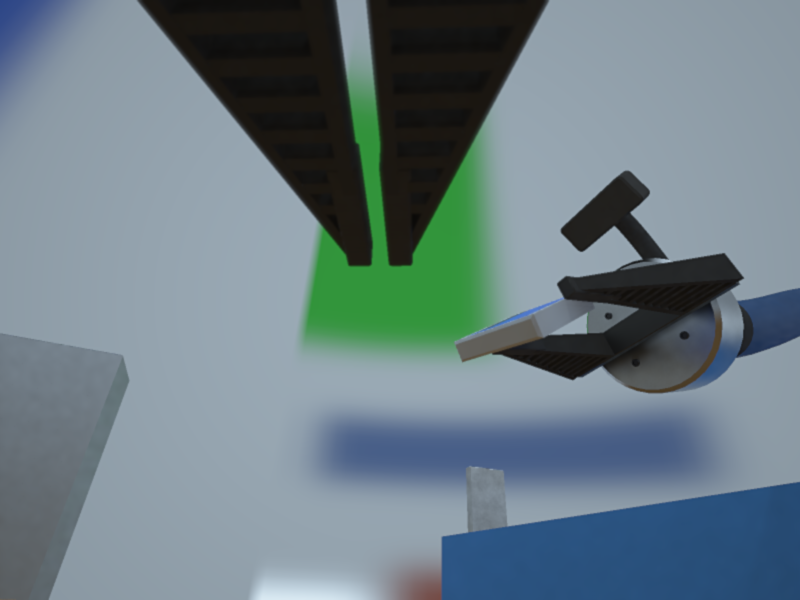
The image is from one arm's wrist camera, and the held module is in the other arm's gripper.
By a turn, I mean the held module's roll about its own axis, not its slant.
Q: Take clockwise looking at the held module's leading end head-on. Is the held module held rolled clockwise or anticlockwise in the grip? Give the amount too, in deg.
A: 16° clockwise
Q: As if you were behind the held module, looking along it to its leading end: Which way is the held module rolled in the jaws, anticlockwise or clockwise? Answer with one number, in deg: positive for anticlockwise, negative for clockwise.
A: 16
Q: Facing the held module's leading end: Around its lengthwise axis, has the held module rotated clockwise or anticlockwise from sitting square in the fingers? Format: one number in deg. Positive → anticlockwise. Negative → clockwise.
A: -16
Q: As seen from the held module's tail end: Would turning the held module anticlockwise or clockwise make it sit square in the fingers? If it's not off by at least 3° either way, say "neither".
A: Clockwise
